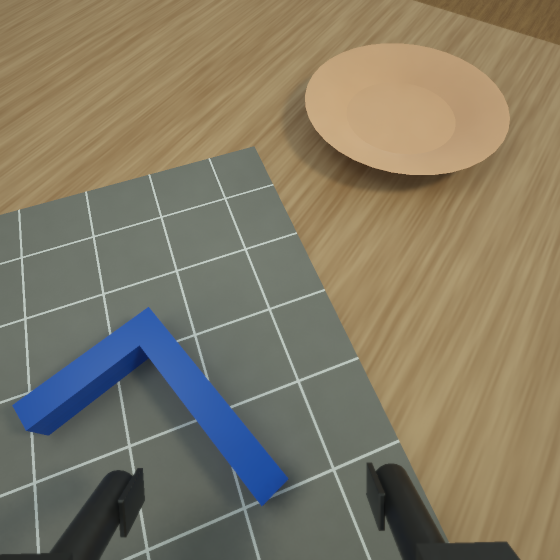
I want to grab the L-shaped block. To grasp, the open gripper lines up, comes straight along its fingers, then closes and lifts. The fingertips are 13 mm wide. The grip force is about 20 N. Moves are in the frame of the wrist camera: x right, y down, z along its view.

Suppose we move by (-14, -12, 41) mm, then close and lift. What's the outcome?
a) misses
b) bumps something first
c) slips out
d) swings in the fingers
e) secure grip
e

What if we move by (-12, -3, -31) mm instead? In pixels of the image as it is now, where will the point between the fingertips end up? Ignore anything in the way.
(203, 530)

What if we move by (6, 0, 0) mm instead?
(272, 481)
